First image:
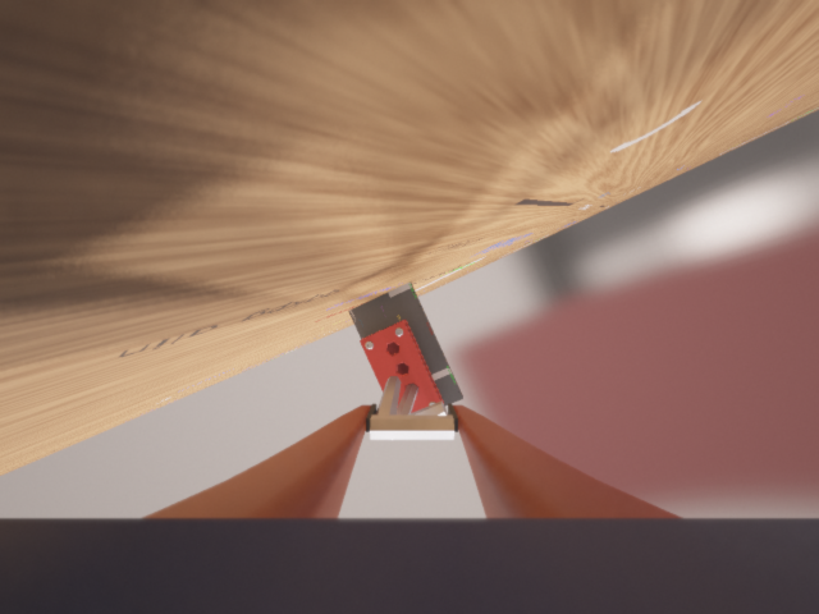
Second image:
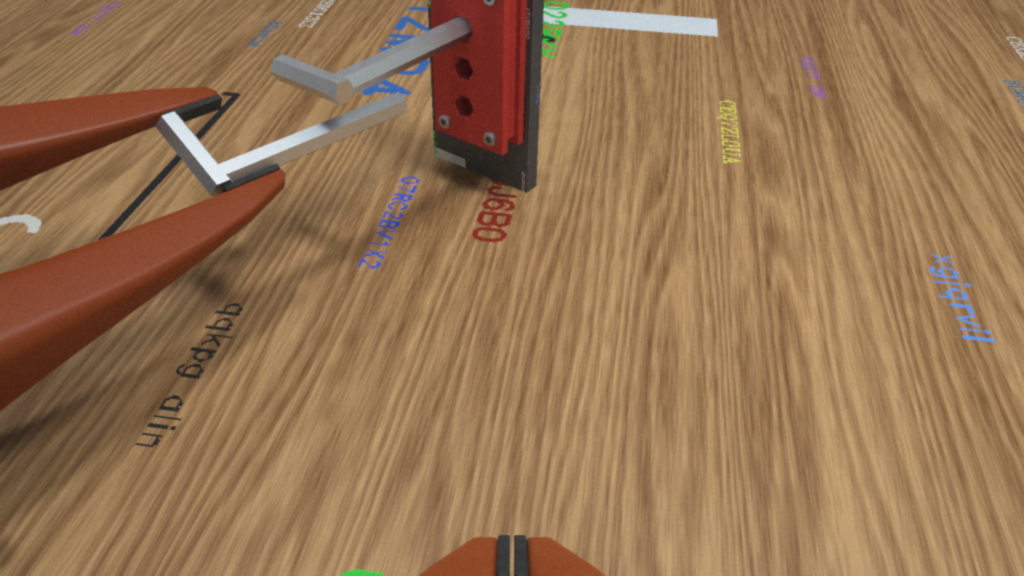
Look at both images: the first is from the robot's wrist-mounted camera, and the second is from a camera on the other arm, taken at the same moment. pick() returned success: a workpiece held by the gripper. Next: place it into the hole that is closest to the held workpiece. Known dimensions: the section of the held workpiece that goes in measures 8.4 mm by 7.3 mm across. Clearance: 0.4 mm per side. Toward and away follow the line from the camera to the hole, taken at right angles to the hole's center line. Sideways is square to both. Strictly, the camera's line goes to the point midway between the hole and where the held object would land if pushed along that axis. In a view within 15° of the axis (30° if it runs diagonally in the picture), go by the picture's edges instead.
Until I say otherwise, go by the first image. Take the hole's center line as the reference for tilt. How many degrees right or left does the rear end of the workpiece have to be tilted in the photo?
4° left.
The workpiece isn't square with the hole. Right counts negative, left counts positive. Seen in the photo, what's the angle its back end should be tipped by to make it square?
4°
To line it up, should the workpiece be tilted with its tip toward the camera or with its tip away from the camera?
Tilt it 6° with its tip toward the camera.
